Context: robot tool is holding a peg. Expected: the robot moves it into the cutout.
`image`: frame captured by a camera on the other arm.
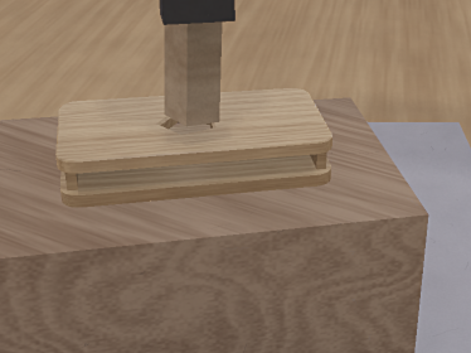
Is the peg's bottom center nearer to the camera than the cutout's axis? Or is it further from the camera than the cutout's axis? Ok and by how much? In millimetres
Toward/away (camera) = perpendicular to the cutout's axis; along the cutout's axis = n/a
nearer, 11.2 mm

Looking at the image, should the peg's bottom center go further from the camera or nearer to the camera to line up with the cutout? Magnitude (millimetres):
further, 11.2 mm

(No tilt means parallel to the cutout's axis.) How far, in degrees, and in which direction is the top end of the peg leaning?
3° to the right

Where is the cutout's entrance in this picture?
(188,121)

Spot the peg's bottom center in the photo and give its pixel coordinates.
(194,114)

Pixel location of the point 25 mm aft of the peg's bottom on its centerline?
(195,33)

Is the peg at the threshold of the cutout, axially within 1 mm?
no

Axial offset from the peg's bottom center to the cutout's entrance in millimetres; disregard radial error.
7.3 mm

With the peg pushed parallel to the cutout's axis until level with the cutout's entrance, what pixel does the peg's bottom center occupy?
(195,137)

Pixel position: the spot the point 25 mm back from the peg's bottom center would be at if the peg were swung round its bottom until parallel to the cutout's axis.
(190,33)

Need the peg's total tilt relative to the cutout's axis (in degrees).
3 deg
